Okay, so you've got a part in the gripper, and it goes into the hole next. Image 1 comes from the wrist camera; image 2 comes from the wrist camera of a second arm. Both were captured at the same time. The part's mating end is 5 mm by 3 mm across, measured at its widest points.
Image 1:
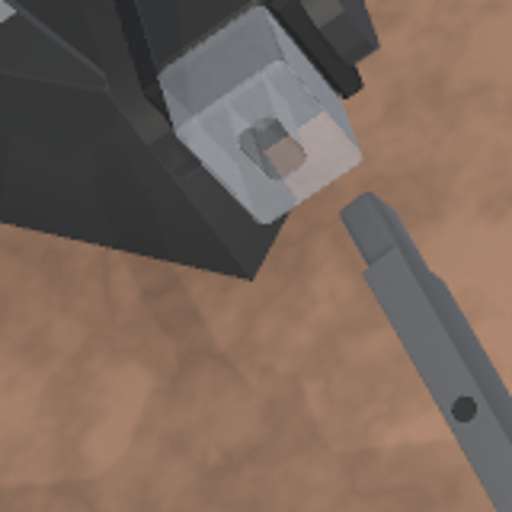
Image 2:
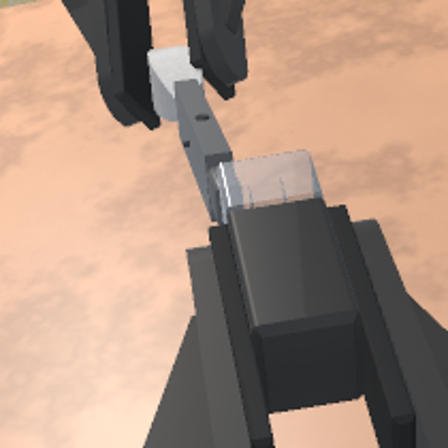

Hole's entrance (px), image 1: [272, 149]
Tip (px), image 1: [367, 212]
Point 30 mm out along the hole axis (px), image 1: [373, 436]
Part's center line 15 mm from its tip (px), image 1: [460, 374]
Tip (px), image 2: [230, 206]
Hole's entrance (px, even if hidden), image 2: [266, 197]
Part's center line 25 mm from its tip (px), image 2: [199, 135]
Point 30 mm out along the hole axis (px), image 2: [226, 40]
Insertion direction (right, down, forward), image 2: [0.10, 0.60, -0.79]
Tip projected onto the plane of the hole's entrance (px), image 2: [237, 239]
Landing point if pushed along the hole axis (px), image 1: [349, 166]
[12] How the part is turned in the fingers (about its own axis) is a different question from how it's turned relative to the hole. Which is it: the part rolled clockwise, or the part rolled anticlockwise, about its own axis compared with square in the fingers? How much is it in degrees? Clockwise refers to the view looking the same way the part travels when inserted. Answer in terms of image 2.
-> 22° anticlockwise
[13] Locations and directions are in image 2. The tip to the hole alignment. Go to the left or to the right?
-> Right
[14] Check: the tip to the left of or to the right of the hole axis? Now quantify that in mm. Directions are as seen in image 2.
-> 4.0 mm left
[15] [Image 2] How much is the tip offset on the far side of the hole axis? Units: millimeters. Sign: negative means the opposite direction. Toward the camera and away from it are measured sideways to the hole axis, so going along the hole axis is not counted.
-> 4.8
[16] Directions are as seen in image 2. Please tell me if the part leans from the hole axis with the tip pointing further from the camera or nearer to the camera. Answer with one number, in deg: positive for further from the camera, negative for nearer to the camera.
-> -18
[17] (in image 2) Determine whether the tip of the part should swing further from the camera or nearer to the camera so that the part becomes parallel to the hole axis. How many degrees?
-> 18° further
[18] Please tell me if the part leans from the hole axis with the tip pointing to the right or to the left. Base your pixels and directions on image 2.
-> Right
